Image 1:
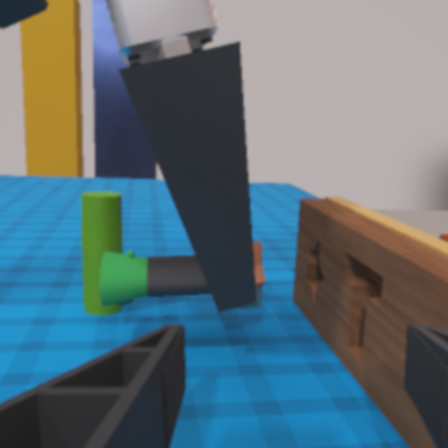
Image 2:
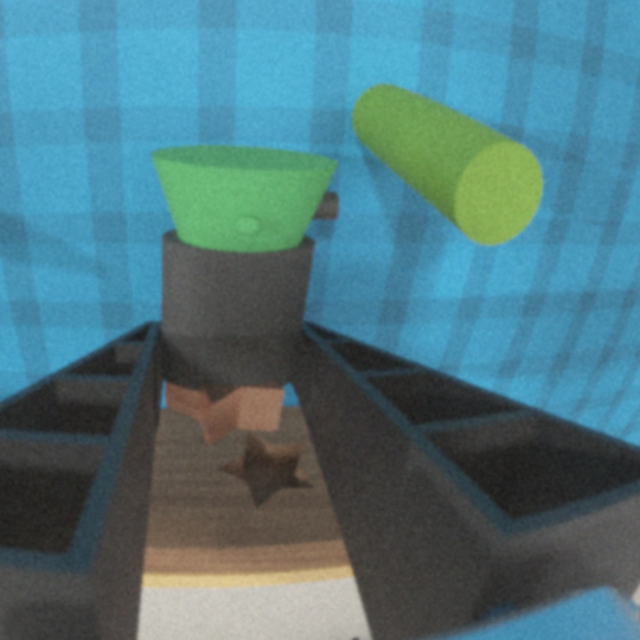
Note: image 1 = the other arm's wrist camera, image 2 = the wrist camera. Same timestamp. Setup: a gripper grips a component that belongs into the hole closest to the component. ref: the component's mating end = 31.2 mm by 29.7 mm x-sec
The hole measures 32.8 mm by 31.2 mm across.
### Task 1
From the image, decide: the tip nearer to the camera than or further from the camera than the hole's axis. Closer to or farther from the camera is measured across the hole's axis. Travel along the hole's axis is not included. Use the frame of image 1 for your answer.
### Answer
Nearer
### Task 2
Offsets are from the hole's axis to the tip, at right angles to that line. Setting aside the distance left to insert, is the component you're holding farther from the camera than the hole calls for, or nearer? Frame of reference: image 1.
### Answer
Nearer
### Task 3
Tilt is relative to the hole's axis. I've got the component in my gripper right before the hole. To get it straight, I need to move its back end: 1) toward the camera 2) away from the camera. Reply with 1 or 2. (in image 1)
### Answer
1
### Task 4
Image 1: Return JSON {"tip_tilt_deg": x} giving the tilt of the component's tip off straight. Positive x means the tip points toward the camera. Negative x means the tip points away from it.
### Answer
{"tip_tilt_deg": 3}
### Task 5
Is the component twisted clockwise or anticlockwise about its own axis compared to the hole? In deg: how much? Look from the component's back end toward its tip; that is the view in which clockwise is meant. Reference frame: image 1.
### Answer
0 deg
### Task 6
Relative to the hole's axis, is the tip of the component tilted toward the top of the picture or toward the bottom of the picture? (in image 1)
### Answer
Up
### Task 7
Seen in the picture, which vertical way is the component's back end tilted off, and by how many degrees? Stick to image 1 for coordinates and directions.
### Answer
Down, 2°
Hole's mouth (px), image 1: [313, 269]
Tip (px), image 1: [259, 271]
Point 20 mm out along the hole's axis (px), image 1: [274, 269]
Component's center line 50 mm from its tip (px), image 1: [149, 276]
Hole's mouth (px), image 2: [268, 466]
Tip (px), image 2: [224, 408]
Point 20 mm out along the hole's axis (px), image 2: [275, 425]
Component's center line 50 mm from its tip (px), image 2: [239, 240]
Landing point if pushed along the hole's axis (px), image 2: [220, 476]
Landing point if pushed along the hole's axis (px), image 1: [323, 271]
